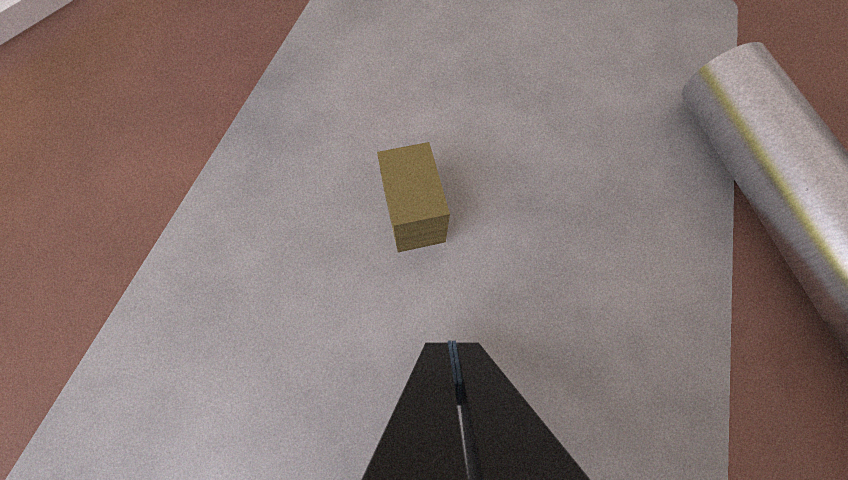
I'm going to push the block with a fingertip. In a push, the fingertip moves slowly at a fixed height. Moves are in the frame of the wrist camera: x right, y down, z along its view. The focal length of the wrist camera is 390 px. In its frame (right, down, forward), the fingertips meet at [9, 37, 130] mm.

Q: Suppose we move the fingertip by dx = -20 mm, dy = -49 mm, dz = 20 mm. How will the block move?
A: It slides, and turns clockwise by about 20° (seen from above).
